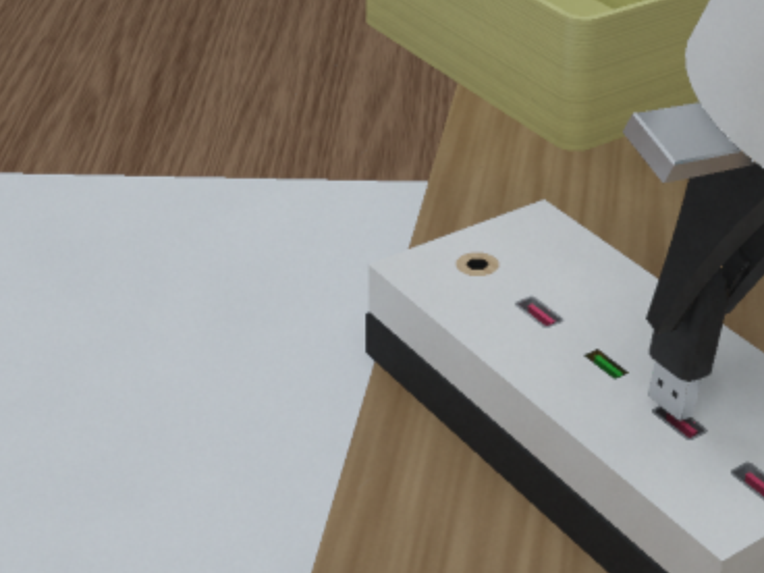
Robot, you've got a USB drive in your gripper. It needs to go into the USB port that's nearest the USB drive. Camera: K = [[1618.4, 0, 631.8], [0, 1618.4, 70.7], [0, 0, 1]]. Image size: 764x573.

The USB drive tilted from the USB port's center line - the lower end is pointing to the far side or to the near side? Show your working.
Lower end at (669, 406)
20 mm back along its center line: (685, 335)
If it were straight, that would be at (676, 338)
The difference has a component of 5.0 px to the far side
At about 2.48 px/mm, that's 5.0 / 2.48 = 2.0 mm
Its upper end leans asin(2.0 / 20) = 6° that way, so its lower end points to the near side
Answer: near side
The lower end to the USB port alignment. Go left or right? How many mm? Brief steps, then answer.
Lower end at (669, 406), USB port at (679, 420)
Gap along the axis ≈ 1.7 mm
Pushed straight in, it lands at (669, 411)
Its miss has a component of 11.1 px left
Scale that way ≈ 4.14 px/mm
Offset = 11.1 / 4.14 = 2.7 mm
Answer: right, 2.7 mm
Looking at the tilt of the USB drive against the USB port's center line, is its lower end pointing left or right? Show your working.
Lower end at (669, 406)
20 mm back along its center line: (685, 335)
If it were straight, that would be at (676, 338)
The difference has a component of 8.8 px right
At about 4.22 px/mm, that's 8.8 / 4.22 = 2.1 mm
Its upper end leans asin(2.1 / 20) = 6° that way, so its lower end points left
Answer: left
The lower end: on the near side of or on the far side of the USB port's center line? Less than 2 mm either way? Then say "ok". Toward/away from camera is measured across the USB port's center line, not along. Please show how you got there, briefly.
Lower end at (669, 406), USB port at (679, 420)
Gap along the axis ≈ 1.7 mm
Pushed straight in, it lands at (669, 411)
Its miss has a component of 7.8 px to the far side
Scale that way ≈ 2.61 px/mm
Offset = 7.8 / 2.61 = 3.0 mm
Answer: far side
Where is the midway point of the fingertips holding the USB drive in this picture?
(686, 318)
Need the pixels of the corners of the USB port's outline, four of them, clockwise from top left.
(654, 411), (669, 403), (705, 430), (689, 438)
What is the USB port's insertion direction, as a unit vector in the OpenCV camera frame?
[-0.07, 0.89, 0.44]
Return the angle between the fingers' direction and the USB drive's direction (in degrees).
19 degrees
